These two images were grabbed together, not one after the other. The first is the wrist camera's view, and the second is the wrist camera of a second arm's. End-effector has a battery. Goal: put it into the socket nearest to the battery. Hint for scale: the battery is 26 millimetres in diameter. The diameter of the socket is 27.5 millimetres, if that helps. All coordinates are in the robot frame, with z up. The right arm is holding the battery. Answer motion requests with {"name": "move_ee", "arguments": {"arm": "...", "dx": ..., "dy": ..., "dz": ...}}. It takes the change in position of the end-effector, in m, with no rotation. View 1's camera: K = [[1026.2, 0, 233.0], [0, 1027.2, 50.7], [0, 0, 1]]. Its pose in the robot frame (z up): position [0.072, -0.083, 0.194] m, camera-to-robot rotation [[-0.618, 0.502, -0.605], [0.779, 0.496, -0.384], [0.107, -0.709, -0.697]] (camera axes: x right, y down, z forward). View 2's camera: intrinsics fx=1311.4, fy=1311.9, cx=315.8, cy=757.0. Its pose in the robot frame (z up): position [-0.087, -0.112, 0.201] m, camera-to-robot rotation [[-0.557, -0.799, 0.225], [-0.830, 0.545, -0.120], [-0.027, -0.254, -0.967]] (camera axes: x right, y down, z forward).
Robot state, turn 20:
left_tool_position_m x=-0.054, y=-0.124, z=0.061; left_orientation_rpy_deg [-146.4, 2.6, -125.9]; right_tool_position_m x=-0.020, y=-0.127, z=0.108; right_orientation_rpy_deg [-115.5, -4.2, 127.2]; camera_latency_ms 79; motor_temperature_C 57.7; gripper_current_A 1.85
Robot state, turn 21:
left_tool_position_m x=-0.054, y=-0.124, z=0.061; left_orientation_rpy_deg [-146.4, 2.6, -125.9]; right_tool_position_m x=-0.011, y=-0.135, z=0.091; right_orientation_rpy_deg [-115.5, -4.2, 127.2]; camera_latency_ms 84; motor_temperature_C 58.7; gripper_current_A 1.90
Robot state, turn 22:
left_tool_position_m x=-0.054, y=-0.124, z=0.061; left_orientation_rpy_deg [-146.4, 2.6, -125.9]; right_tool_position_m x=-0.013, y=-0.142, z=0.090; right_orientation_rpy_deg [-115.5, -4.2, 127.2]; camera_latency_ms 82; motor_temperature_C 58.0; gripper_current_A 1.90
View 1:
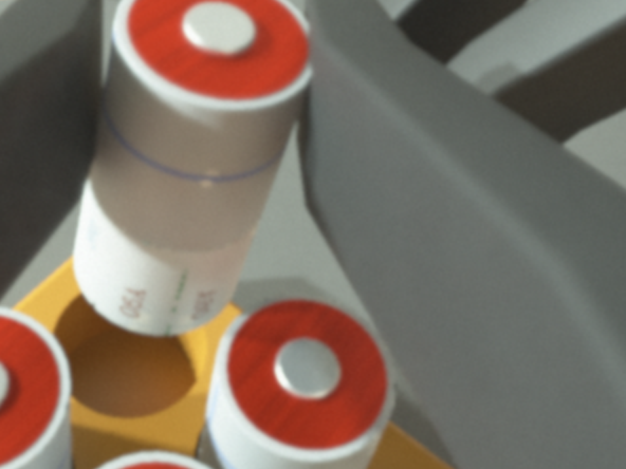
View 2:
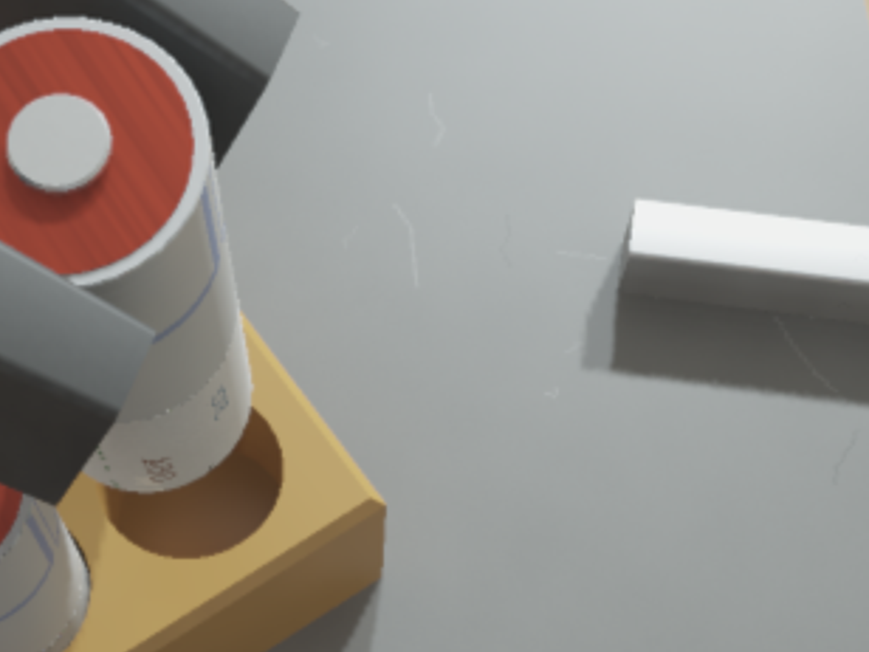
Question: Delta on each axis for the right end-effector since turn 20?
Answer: x=0.007, y=-0.015, z=-0.018
